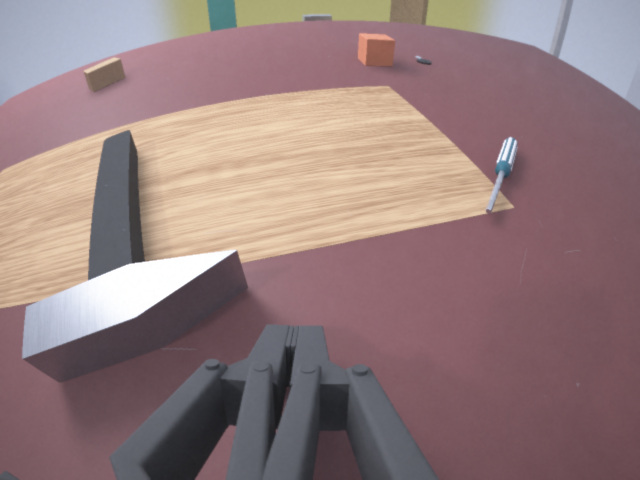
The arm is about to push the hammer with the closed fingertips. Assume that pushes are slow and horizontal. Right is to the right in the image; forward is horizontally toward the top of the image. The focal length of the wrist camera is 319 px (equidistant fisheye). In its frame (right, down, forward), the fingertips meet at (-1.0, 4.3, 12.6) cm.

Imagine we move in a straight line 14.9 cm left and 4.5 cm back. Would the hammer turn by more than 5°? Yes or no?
No

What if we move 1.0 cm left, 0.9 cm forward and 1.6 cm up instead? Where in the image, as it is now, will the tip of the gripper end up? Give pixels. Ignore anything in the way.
(266, 308)

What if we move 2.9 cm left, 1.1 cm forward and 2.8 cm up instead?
(214, 284)
